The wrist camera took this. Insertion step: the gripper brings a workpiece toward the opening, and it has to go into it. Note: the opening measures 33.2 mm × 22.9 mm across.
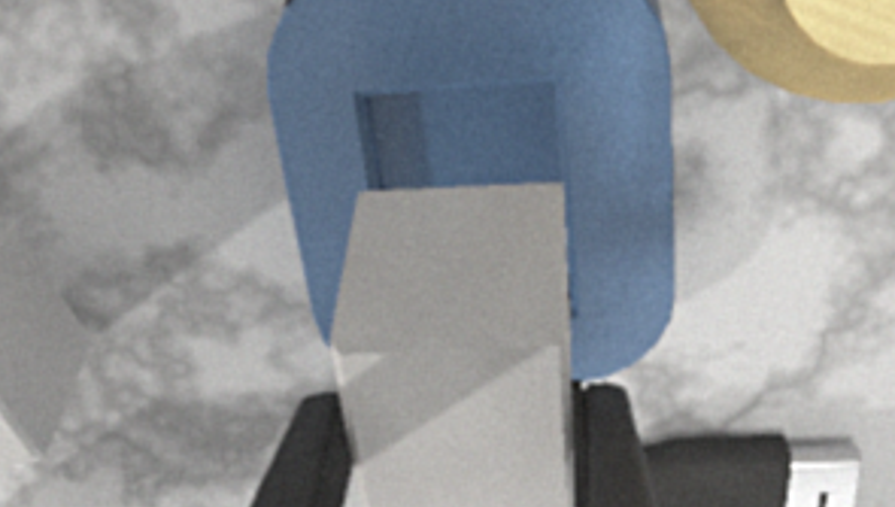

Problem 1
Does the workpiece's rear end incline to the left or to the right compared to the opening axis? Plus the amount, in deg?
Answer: right, 0.2 deg

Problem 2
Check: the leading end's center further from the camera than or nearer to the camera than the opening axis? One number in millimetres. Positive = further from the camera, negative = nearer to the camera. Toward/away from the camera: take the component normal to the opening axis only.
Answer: 0.7

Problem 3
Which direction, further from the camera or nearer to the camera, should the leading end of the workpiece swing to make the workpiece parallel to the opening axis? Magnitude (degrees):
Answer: further, 1.5 deg

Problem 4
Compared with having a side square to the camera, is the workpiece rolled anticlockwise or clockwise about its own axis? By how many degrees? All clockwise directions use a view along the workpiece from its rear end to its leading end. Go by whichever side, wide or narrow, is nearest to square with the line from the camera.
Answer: anticlockwise, 7.3 deg

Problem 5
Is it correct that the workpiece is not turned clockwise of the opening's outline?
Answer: No
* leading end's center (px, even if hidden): [472, 302]
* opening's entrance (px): [471, 210]
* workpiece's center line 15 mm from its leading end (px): [467, 388]
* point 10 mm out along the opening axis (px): [468, 254]
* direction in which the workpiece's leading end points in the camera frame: [-0.06, -0.63, 0.77]
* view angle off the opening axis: 32.0 deg
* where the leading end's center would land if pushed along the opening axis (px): [478, 215]
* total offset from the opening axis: 1.1 mm
